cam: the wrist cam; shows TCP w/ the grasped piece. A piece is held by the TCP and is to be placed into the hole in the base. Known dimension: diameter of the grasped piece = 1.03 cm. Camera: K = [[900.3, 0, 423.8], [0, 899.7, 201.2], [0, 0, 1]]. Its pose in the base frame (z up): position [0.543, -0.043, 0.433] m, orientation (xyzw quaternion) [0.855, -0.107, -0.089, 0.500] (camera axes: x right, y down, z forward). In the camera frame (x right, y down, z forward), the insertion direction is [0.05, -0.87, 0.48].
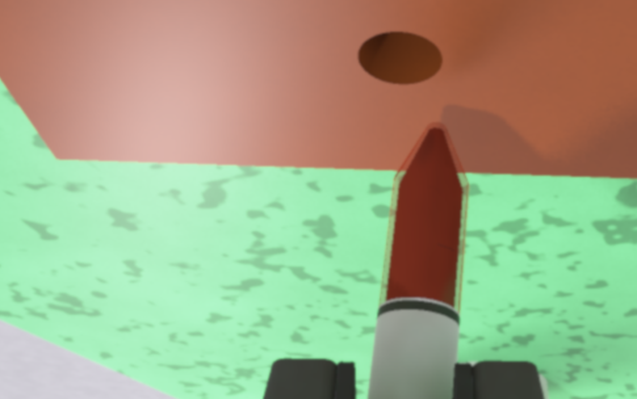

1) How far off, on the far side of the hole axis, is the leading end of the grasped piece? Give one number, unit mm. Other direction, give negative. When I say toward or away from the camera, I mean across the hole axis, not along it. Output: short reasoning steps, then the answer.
Tip at (436, 127), hole at (400, 59)
Gap along the axis ≈ 4.9 mm
Pushed straight in, it lands at (438, 98)
Its miss has a component of 36.6 px away from the camera
Scale that way ≈ 4.37 px/mm
Offset = 36.6 / 4.37 = 8.4 mm
Answer: +8.4
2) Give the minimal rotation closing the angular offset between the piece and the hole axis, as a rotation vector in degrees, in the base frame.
[1, 2, 0]
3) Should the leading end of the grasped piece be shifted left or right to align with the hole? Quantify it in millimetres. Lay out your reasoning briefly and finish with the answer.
Tip at (436, 127), hole at (400, 59)
Gap along the axis ≈ 4.9 mm
Pushed straight in, it lands at (438, 98)
Its miss has a component of 40.2 px right
Scale that way ≈ 7.26 px/mm
Offset = 40.2 / 7.26 = 5.5 mm
Answer: left, 5.5 mm
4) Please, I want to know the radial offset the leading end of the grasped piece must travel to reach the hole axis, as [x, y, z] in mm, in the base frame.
[-2.6, 9.7, 0.0]
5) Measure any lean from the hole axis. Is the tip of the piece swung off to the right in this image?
Yes.
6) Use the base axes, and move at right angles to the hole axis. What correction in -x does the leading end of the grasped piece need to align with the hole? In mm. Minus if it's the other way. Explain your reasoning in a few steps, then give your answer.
Move right ≈ -5.5 mm, along [0.95, -0.31, 0.00]
Move away from the camera ≈ -8.4 mm, along [-0.31, -0.95, 0.00]
x: -5.5 × 0.95 + -8.4 × -0.31 = -2.6 mm
Answer: +2.6
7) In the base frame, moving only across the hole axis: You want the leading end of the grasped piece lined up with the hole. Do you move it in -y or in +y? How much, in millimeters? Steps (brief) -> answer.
Move right ≈ -5.5 mm, along [0.95, -0.31, 0.00]
Move away from the camera ≈ -8.4 mm, along [-0.31, -0.95, 0.00]
y: -5.5 × -0.31 + -8.4 × -0.95 = 9.7 mm
Answer: +y, 9.7 mm
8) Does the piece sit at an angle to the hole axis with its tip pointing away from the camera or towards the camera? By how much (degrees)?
0°
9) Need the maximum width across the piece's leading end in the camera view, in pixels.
18 px
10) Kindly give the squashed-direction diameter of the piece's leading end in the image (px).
10 px
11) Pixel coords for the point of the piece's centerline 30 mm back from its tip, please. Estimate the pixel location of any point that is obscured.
(417, 329)
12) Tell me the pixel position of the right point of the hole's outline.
(442, 61)
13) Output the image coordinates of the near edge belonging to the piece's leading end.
(437, 122)
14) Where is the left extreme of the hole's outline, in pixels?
(357, 56)
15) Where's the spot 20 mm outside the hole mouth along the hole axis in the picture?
(390, 188)
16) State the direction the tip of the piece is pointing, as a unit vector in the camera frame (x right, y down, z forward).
[0.09, -0.87, 0.48]
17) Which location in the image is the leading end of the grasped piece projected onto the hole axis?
(397, 89)
